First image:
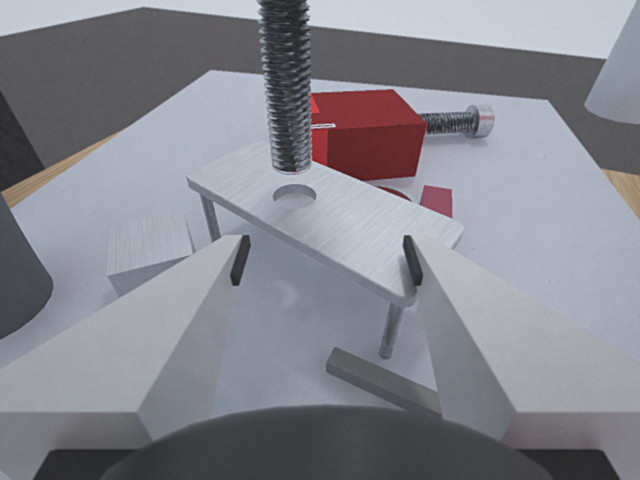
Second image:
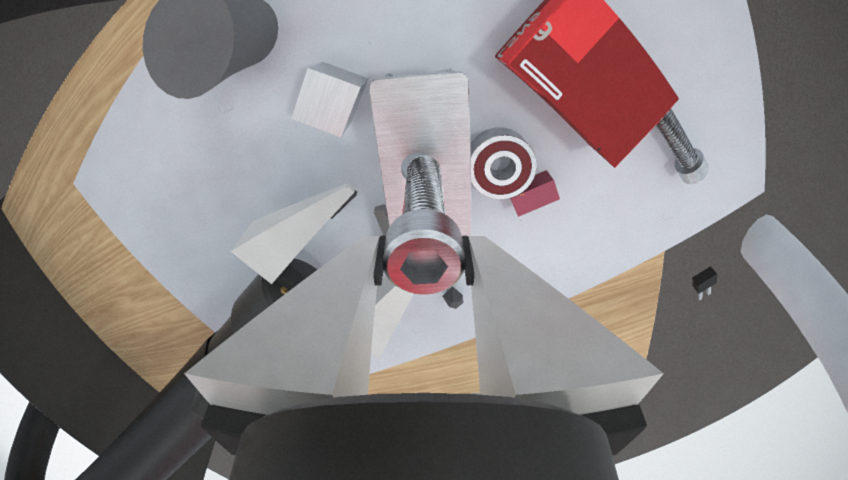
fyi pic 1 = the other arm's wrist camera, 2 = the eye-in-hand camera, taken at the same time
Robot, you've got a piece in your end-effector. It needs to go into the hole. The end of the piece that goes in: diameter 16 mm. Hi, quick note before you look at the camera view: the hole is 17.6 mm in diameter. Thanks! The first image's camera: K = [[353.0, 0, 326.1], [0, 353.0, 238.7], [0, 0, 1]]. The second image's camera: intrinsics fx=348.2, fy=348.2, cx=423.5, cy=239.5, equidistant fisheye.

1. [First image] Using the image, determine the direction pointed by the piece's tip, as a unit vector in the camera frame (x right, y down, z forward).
[-0.02, 0.75, 0.66]

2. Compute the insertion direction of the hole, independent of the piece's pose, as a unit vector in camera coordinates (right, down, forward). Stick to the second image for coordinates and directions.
[0.00, -0.58, 0.82]

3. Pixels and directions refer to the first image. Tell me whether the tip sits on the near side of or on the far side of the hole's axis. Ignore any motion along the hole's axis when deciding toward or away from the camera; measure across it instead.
far side

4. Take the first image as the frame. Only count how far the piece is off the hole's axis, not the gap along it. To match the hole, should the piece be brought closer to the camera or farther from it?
Closer

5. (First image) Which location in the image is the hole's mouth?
(294, 195)

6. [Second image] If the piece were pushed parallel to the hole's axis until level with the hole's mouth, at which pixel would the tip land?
(423, 161)

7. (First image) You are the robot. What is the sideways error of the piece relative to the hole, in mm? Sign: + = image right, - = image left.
-0.7 mm

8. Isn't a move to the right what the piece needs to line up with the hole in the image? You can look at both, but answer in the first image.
Yes

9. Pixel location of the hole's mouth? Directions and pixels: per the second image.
(418, 168)

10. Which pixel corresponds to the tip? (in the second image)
(423, 170)

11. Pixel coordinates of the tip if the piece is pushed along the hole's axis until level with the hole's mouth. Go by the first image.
(292, 189)

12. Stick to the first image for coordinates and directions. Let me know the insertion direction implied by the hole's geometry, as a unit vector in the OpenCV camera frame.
[-0.03, 0.75, 0.66]

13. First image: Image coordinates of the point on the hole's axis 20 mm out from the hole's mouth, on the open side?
(292, 150)

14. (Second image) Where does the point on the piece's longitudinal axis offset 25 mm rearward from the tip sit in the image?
(423, 194)

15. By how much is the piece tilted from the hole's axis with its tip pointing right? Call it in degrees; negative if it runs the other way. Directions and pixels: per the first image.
0

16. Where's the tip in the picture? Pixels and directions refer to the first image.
(291, 165)

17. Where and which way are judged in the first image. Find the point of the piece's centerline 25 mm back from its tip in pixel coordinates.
(288, 100)

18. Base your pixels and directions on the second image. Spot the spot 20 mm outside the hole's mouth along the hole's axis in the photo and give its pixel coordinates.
(417, 186)
